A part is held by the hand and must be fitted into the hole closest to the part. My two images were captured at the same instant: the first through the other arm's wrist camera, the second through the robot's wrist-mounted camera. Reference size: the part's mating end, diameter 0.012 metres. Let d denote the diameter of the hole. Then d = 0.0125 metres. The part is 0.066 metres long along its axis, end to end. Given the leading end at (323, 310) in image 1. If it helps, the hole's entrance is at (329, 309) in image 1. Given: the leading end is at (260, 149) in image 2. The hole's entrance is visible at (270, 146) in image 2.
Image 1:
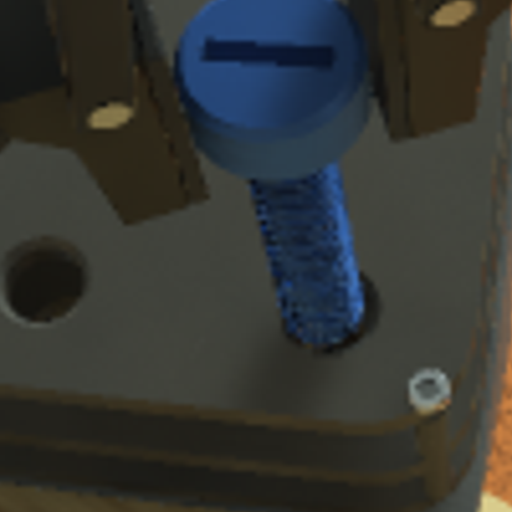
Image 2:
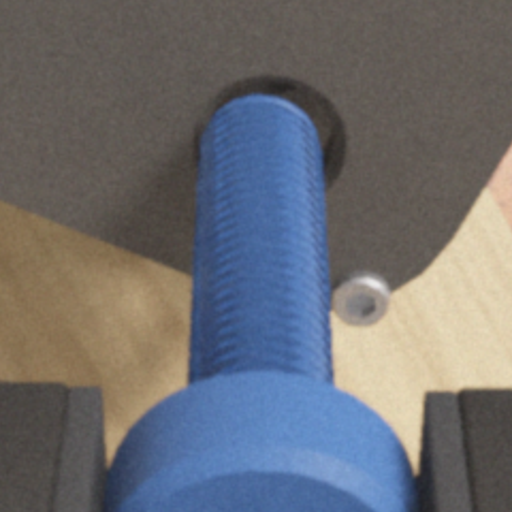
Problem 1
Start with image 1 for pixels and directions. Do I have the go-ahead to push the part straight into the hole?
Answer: Not yet. Tilt the part's rear end 2° to the near side, pivoting on its leading end. Move the part 1 mm right. Then push it straight in.
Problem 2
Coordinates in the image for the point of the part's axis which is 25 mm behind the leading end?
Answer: (305, 227)
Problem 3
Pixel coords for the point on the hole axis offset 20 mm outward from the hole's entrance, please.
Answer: (316, 248)
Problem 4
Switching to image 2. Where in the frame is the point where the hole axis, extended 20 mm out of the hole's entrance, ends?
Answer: (270, 256)
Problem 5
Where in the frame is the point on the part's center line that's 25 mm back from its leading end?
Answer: (260, 280)
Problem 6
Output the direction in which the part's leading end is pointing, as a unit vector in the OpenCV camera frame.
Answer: [-0.03, -0.63, 0.78]
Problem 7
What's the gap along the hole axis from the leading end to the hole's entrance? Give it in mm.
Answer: 0 mm
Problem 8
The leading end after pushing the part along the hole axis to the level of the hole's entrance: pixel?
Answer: (260, 147)
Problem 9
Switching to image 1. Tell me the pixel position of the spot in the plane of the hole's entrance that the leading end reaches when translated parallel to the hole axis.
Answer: (323, 311)
